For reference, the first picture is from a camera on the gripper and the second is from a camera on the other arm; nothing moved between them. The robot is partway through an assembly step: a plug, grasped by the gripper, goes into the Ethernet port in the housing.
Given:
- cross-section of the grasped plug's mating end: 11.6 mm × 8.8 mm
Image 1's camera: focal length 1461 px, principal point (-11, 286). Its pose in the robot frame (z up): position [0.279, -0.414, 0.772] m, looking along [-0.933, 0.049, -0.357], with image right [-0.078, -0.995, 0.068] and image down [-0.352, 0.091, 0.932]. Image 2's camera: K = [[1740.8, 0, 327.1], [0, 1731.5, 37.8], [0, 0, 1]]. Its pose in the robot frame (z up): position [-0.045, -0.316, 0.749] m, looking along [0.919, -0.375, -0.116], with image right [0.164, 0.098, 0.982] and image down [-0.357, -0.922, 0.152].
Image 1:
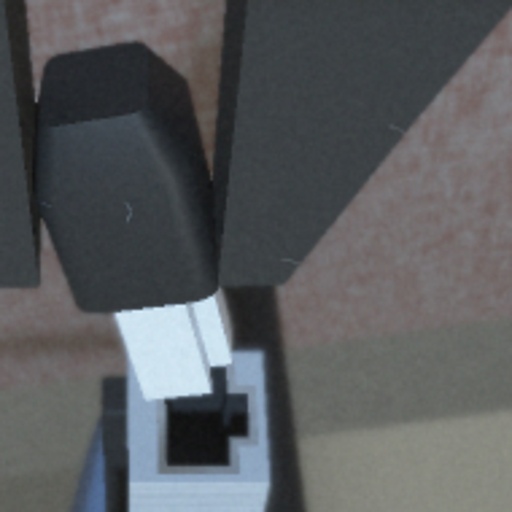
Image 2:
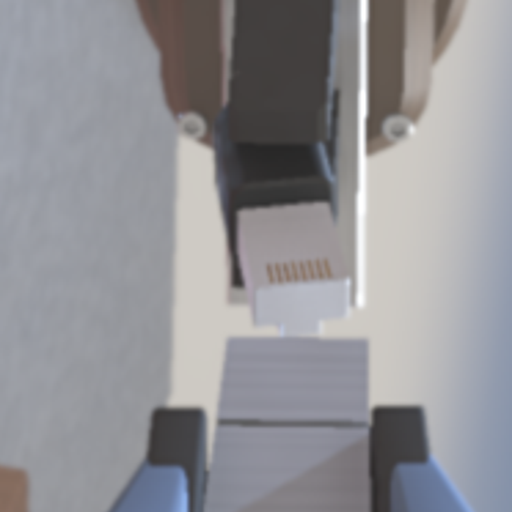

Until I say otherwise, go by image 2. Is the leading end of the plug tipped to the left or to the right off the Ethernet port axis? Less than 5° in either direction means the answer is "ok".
right
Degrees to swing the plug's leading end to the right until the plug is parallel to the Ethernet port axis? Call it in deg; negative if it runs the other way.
-11.8
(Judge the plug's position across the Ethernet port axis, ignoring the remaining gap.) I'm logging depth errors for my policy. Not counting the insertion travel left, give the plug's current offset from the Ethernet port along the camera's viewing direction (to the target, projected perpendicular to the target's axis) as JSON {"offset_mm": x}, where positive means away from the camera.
{"offset_mm": -2}
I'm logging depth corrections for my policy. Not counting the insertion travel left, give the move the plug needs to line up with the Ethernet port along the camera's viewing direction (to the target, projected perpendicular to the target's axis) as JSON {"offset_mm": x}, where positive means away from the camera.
{"offset_mm": 2}
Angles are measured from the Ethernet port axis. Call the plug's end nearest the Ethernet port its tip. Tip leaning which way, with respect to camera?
Away from the camera.
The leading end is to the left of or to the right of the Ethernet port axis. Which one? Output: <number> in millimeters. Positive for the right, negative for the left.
0
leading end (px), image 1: (178, 351)
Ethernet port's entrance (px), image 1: (196, 415)
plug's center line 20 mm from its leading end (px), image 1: (137, 221)
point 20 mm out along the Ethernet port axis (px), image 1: (204, 333)
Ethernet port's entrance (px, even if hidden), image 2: (297, 394)
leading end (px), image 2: (301, 303)
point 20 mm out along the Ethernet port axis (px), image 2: (303, 303)
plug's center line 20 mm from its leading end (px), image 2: (276, 200)
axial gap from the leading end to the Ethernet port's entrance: 16 mm
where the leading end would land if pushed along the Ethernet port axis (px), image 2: (297, 376)
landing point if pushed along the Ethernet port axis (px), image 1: (174, 414)
